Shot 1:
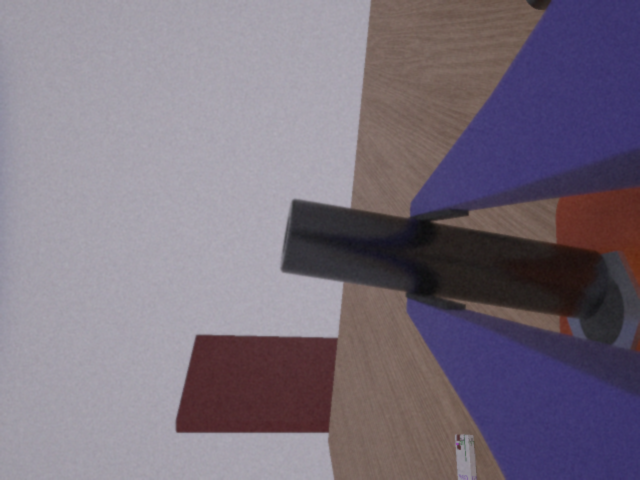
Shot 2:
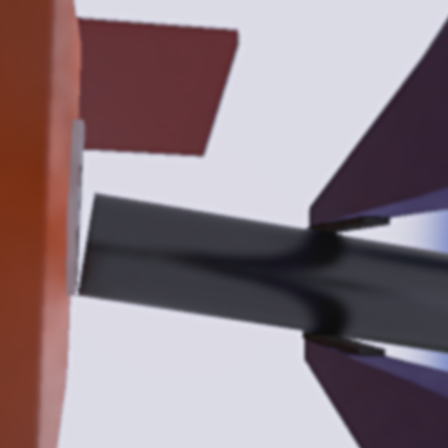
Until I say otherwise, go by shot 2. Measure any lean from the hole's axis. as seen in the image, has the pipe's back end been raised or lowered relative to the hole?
it's been lowered.
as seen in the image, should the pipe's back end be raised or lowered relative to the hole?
it should be raised.
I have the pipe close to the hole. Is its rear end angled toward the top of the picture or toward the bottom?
Bottom
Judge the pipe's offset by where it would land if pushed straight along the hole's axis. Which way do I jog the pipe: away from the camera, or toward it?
toward
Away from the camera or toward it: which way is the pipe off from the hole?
away
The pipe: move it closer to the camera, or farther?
Closer
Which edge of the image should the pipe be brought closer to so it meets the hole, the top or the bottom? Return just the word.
top
